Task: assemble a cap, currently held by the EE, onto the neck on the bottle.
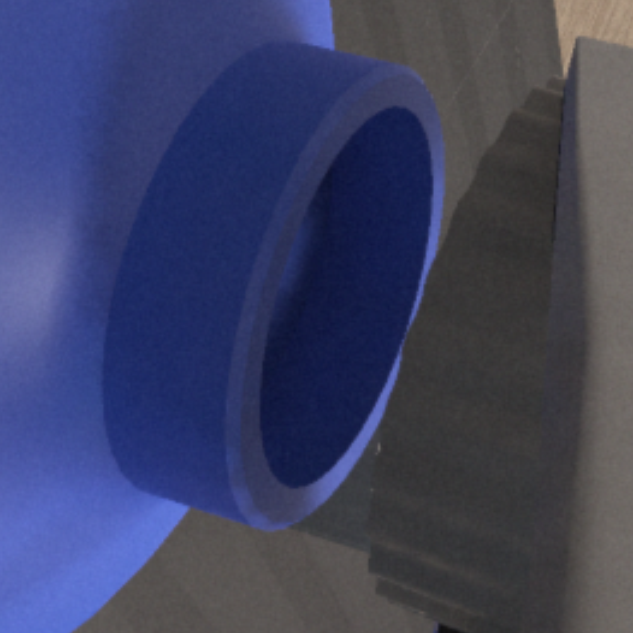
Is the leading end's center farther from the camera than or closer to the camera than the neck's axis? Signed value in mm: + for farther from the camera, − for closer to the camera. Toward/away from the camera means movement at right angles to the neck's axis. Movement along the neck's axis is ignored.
0
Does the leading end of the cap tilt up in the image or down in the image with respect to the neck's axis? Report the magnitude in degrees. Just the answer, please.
3° up
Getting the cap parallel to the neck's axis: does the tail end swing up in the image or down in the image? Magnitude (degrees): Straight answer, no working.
3° up
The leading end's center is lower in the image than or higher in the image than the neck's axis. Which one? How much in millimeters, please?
0 mm
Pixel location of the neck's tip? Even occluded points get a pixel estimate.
[356, 292]
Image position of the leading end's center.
[491, 329]
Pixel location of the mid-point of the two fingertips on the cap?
[607, 352]
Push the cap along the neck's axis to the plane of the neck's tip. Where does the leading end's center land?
[355, 293]
